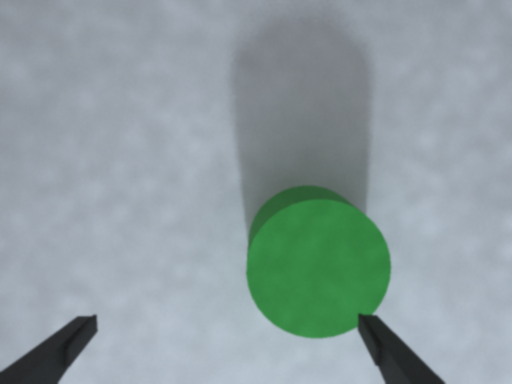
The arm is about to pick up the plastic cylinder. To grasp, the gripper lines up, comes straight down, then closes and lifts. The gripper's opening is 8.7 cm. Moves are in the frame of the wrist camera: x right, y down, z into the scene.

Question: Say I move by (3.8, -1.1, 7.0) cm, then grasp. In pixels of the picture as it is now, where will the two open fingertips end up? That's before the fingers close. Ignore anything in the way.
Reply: (226, 257) and (399, 257)

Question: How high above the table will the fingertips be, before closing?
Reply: 2.1 cm

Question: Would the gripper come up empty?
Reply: No

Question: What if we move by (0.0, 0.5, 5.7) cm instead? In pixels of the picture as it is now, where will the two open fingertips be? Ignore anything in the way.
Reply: (144, 295) and (327, 294)

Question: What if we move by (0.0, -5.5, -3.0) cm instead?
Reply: (54, 148) and (385, 147)

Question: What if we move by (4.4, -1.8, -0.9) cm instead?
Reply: (225, 273) and (503, 272)

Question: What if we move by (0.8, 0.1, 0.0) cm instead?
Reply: (120, 324) and (380, 323)

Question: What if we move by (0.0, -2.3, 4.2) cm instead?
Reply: (134, 239) and (334, 238)

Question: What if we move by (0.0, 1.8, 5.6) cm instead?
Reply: (144, 322) and (329, 321)

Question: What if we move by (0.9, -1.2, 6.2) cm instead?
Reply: (165, 257) and (345, 257)
